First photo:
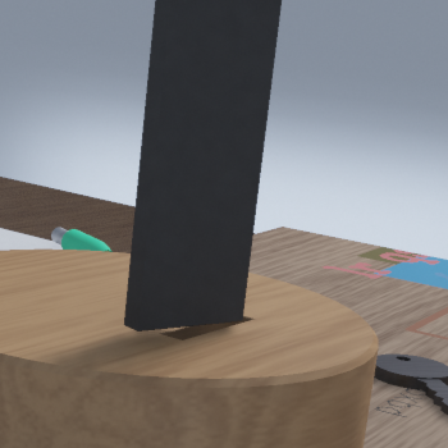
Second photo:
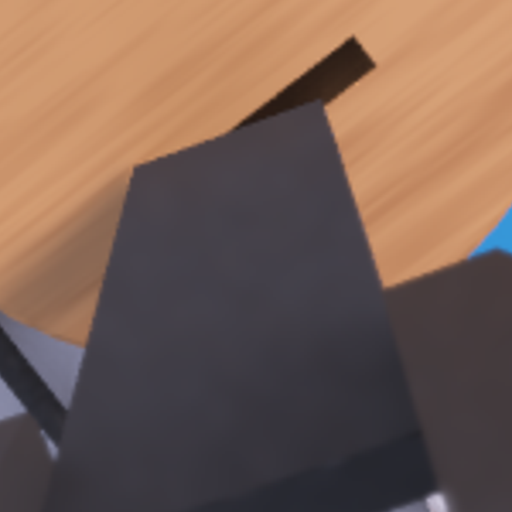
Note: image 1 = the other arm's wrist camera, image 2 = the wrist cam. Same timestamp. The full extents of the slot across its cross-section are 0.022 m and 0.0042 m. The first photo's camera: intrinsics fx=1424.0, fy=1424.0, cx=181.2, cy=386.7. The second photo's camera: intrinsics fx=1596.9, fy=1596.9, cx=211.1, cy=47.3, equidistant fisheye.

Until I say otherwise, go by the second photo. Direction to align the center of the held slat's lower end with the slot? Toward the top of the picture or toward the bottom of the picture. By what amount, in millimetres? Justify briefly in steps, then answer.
Tip at (232, 148), slot at (284, 113)
Gap along the axis ≈ 1.3 mm
Pushed straight in, it lands at (232, 145)
Its miss has a component of 32.4 px toward the bottom of the picture
Scale that way ≈ 9.06 px/mm
Offset = 32.4 / 9.06 = 3.6 mm
Answer: Up, 3.6 mm

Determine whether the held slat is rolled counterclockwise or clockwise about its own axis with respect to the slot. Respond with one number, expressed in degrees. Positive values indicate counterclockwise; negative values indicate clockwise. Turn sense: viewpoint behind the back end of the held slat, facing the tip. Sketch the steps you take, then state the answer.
Across its tip, its midline runs from (139, 181) to (326, 114)
Matched to the slot, that would run from (155, 207) to (312, 87)
So it's rolled about 18° clockwise
Answer: -18

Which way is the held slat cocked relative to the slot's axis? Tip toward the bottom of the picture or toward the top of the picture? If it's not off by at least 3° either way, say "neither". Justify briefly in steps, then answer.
Tip at (232, 148)
50 mm back along its center line: (234, 281)
If it were straight, that would be at (234, 281)
The difference has a component of 0.0 px toward the top of the picture
At about 12.4 px/mm, that's 0.0 / 12.4 = 0.0 mm
Its back end leans asin(0.0 / 50) = 0° that way
Answer: neither
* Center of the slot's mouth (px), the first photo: (208, 326)
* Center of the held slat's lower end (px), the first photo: (184, 323)
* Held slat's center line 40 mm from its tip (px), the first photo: (212, 69)
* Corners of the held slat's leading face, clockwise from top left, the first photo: (123, 325), (228, 315), (242, 321), (137, 332)
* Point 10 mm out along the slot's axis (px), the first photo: (215, 266)
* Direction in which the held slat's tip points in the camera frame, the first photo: [-0.11, 0.95, 0.29]
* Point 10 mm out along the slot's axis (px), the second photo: (287, 131)
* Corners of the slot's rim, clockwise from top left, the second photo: (191, 159), (352, 36), (376, 66), (216, 189)
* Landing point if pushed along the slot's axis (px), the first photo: (183, 331)

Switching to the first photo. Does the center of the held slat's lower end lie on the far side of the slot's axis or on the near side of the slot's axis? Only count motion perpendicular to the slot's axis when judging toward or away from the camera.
Near side

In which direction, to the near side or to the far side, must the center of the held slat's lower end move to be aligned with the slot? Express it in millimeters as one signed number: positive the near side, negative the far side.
-5.3
